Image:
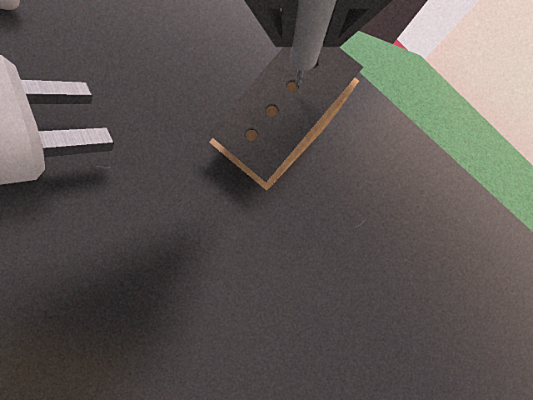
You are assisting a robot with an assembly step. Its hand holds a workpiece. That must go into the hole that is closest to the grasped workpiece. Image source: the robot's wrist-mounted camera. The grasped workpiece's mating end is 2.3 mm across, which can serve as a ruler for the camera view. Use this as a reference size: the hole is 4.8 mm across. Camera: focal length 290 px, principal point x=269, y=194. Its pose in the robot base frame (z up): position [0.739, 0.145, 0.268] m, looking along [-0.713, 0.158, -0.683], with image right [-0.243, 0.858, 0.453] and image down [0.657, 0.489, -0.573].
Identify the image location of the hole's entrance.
x=292, y=86
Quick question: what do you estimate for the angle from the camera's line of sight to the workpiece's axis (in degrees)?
24°
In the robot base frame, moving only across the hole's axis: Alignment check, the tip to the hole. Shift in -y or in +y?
-y
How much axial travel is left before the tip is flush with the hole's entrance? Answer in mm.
6.2 mm
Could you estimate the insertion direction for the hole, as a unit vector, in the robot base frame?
[-0.68, 0.18, -0.71]
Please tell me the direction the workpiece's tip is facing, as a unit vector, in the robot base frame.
[-0.68, 0.18, -0.71]
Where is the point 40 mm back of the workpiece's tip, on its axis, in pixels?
x=312, y=18
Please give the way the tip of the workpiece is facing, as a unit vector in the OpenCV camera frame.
[0.00, 0.05, 1.00]
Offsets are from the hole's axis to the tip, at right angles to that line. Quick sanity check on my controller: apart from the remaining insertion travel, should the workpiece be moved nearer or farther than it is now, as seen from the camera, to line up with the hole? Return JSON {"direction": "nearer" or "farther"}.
{"direction": "farther"}
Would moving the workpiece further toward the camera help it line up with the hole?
No
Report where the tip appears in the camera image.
x=297, y=86
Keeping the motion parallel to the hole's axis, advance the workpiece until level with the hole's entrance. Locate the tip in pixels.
x=295, y=92
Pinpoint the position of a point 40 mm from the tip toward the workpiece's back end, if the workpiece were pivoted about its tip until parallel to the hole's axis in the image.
x=312, y=18
